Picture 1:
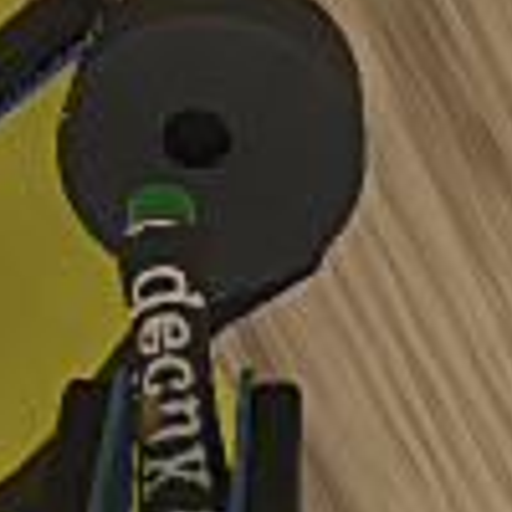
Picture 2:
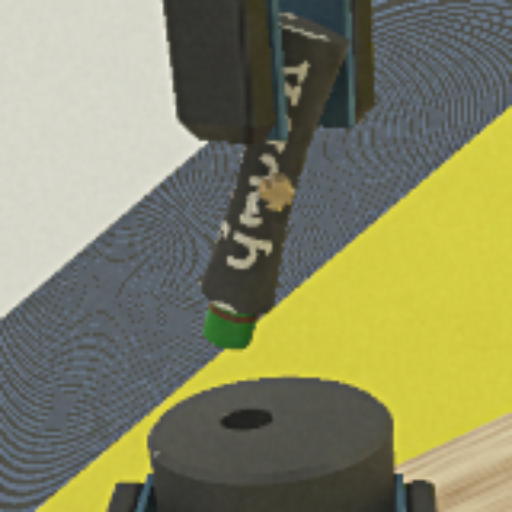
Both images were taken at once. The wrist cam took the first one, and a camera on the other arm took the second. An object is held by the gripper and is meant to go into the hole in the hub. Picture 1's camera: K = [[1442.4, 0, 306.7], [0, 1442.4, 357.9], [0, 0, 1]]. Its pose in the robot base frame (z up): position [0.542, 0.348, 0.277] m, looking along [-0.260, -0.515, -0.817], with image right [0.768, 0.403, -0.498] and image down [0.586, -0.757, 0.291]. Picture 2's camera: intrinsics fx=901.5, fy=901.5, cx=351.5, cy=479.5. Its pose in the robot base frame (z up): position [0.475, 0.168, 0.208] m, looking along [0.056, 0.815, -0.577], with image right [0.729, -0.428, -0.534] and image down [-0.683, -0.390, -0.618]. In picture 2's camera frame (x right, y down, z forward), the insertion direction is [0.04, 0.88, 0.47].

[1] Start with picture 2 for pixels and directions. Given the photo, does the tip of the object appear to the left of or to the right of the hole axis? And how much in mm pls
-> left, 1.6 mm
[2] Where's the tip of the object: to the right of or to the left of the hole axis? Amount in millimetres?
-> left, 1.6 mm
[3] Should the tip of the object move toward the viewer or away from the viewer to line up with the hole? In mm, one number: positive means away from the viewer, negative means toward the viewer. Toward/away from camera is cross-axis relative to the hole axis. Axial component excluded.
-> 2.3
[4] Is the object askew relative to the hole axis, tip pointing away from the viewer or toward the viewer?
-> away
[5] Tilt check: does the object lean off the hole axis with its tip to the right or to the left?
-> left
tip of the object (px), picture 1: (159, 204)
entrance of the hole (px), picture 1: (195, 140)
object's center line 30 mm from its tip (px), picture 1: (182, 456)
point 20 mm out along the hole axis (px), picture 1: (179, 234)
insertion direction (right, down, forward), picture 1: [0.01, -0.58, 0.82]
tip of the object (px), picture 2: (226, 337)
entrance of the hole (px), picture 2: (247, 418)
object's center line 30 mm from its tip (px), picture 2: (286, 106)
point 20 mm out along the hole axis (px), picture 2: (231, 276)
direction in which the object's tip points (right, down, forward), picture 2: [-0.30, 0.78, 0.55]
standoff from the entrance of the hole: 12.7 mm
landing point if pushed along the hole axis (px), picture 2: (236, 426)
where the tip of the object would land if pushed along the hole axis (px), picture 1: (170, 147)
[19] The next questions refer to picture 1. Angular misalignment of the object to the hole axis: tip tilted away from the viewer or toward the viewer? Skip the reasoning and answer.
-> toward
